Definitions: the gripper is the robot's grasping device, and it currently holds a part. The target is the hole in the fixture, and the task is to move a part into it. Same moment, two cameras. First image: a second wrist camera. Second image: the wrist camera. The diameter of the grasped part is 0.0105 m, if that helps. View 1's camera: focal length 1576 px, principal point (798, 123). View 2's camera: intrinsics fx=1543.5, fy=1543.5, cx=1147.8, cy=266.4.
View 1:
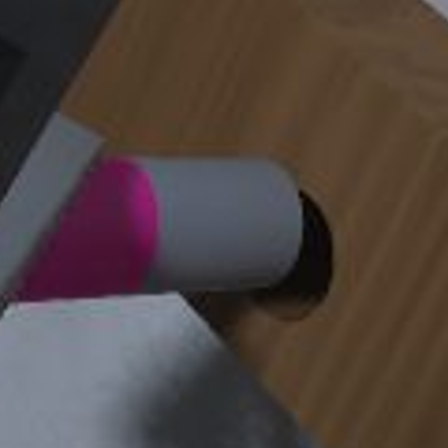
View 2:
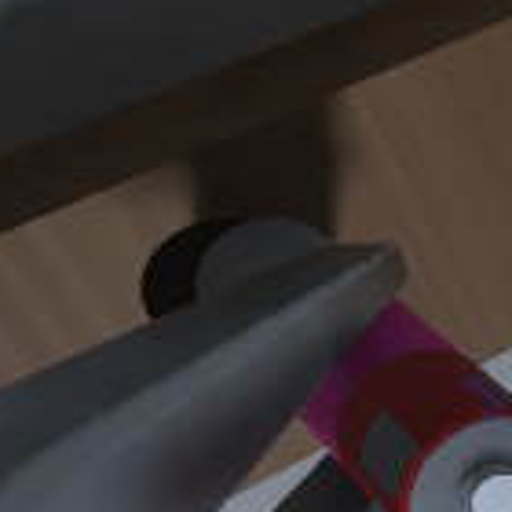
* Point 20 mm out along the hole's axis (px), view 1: (62, 274)

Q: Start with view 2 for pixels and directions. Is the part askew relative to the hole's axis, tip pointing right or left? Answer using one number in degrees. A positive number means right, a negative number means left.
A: -4
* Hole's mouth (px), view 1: (286, 254)
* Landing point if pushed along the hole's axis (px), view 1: (270, 223)
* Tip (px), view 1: (265, 223)

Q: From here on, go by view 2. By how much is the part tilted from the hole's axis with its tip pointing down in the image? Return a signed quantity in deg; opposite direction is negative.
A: 1
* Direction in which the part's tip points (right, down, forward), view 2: [-0.69, -0.30, 0.66]
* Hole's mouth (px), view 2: (221, 283)
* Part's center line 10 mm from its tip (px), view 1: (156, 225)
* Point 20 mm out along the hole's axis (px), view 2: (286, 378)
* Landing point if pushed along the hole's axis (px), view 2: (266, 276)
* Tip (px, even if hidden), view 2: (267, 277)
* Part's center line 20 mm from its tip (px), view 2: (354, 360)
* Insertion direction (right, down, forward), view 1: [0.52, 0.00, 0.86]

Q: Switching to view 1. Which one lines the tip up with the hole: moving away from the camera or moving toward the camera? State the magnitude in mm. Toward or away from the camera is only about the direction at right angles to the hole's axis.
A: 1.8 mm toward
